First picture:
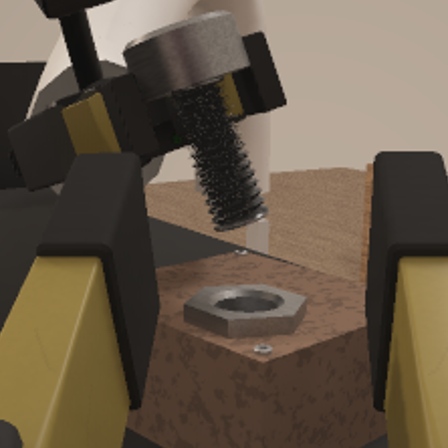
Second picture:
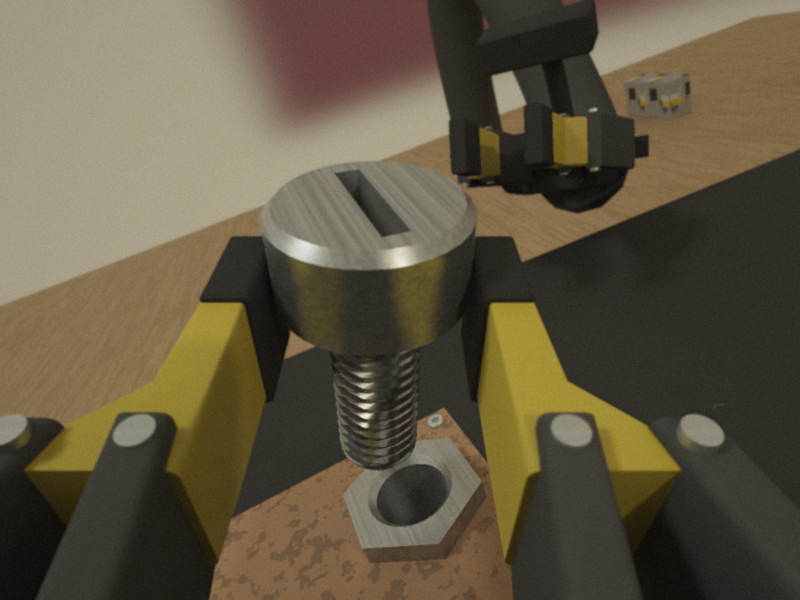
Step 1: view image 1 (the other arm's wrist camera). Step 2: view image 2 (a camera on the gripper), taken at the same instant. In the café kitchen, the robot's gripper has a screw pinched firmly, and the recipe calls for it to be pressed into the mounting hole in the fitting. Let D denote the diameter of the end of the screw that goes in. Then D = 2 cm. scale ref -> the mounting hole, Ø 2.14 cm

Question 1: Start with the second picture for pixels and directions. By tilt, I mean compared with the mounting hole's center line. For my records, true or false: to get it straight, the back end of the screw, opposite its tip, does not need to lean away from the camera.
False
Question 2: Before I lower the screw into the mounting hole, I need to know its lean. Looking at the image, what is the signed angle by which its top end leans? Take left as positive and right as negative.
-14°
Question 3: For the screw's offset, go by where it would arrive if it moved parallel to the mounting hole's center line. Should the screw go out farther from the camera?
Yes
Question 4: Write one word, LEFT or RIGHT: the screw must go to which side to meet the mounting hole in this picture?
RIGHT
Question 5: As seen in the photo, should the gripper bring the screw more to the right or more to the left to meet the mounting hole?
It should bring it more to the right.
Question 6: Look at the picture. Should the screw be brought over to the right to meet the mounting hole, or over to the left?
right
